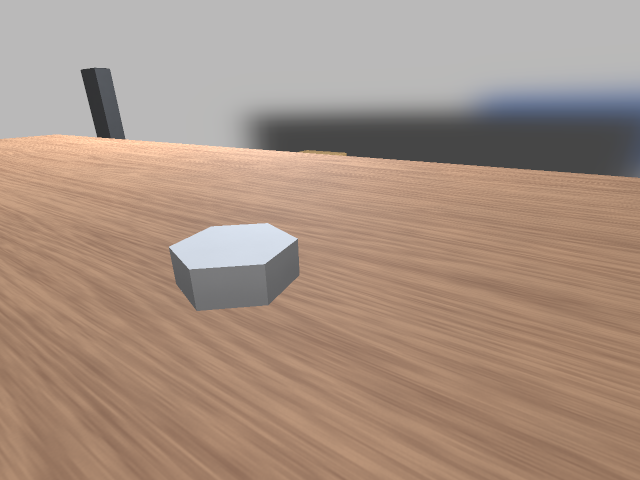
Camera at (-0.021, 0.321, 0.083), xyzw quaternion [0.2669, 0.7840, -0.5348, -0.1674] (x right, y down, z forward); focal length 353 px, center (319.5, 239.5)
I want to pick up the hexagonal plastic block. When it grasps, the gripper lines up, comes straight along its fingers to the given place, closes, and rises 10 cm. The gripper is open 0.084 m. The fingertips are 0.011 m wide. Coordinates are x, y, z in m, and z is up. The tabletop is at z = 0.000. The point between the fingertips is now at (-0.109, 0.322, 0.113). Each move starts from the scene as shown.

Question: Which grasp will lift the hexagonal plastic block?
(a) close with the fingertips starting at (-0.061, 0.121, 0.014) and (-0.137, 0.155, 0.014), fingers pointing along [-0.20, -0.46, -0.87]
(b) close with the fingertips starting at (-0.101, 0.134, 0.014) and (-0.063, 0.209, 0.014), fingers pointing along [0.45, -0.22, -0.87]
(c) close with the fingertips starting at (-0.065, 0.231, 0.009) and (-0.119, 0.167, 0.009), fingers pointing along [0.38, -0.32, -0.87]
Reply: (b)

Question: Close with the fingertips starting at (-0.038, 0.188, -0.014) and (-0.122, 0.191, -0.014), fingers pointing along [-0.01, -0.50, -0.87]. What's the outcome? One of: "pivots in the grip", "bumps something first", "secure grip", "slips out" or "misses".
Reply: bumps something first

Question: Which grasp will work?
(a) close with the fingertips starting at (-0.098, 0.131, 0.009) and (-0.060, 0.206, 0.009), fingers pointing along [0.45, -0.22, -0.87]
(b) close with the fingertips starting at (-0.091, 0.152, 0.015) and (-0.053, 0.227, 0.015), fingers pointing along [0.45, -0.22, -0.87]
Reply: (a)

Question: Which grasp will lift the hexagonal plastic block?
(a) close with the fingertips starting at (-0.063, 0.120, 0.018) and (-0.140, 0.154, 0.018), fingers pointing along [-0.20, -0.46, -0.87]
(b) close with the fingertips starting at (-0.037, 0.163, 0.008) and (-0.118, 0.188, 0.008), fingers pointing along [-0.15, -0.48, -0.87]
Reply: (b)

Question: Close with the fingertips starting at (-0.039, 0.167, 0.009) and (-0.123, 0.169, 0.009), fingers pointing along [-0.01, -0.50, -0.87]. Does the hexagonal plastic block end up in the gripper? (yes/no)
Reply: yes

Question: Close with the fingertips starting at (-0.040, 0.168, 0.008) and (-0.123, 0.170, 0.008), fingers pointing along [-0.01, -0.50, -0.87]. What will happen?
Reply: It's held firmly, and lifts cleanly.

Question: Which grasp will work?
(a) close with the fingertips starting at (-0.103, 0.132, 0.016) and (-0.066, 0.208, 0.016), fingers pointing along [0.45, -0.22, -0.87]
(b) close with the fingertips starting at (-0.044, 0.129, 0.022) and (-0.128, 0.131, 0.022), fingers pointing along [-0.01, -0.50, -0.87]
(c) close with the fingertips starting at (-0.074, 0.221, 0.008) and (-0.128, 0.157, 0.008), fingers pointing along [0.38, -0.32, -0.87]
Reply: (a)
